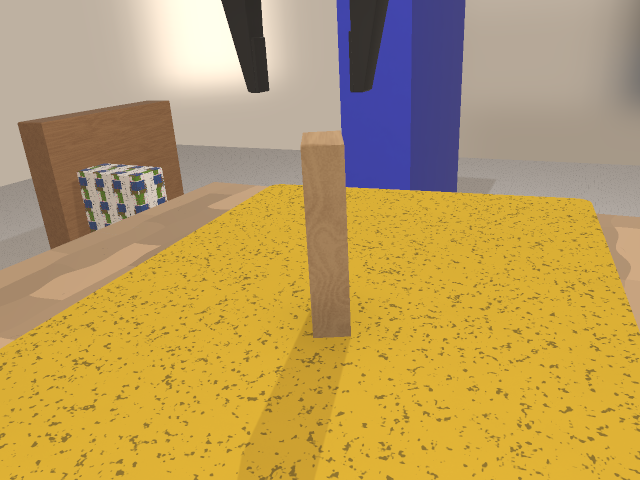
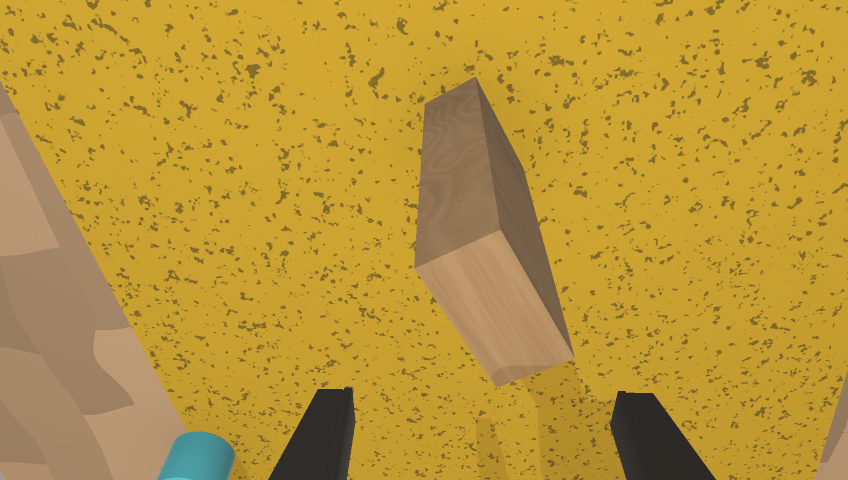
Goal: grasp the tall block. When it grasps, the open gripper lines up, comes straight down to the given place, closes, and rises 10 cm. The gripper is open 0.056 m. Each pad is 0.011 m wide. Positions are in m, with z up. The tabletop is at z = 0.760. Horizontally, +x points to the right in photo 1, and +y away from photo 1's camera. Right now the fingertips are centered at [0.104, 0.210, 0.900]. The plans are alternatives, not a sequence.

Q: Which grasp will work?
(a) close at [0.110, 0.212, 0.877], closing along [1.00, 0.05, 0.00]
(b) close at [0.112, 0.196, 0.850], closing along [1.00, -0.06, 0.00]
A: (b)

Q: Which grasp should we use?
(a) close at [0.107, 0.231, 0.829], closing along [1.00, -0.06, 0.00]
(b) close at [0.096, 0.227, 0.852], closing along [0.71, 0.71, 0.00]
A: (a)

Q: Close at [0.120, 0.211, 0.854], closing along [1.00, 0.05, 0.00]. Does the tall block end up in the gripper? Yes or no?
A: Yes

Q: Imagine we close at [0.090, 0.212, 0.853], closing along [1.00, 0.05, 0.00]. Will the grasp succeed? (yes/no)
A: no

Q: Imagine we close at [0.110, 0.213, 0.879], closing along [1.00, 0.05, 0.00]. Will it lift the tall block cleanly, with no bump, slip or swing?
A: No.
